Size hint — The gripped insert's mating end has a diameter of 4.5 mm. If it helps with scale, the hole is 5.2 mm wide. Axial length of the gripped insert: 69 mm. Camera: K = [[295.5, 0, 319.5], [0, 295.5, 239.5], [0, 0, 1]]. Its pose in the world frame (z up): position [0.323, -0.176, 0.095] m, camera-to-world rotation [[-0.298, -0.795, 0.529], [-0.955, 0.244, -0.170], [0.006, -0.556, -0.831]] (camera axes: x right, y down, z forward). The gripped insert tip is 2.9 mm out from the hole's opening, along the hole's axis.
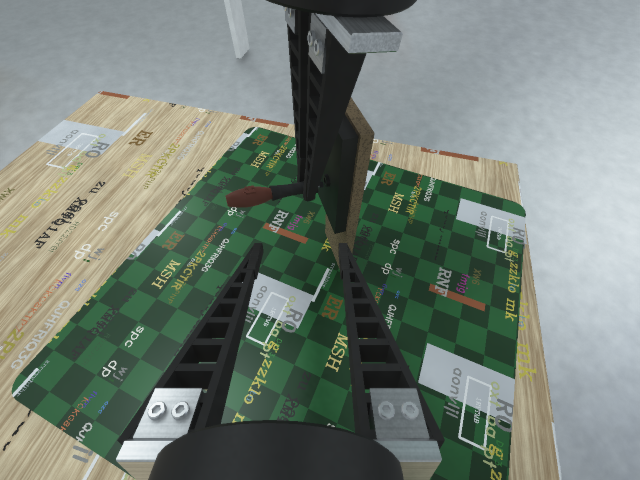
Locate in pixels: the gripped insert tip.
[322, 184]

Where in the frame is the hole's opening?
[324, 180]

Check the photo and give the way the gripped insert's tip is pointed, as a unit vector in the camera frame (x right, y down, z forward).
[0.94, -0.22, 0.28]

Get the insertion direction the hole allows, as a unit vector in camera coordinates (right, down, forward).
[0.95, -0.24, 0.17]

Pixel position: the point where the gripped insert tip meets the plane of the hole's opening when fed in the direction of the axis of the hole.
[326, 183]

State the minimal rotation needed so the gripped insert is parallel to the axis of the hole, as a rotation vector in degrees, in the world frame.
[-6, 0, -2]

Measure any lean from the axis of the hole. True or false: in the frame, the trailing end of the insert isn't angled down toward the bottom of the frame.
True

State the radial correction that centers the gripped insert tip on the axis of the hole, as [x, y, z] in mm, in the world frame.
[3.5, 0.0, -0.7]

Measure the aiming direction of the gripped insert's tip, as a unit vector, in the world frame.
[0.04, -0.99, -0.10]

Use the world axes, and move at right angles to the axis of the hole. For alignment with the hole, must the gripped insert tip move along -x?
no

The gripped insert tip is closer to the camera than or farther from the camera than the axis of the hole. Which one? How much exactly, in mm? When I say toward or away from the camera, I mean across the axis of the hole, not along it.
Unclear from this view: somewhere between 9.0 mm closer and 5.0 mm farther. I'd look again from closer, or from another side.

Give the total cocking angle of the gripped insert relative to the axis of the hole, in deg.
6
